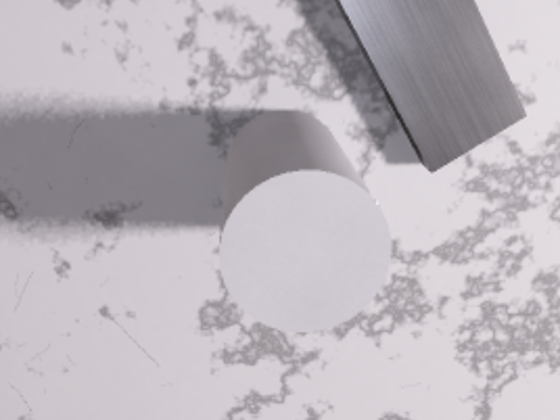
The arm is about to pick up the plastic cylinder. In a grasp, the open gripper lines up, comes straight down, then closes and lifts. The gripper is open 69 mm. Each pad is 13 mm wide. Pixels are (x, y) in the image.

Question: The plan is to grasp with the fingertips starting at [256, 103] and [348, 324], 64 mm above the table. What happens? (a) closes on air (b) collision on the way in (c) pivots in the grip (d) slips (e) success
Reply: e
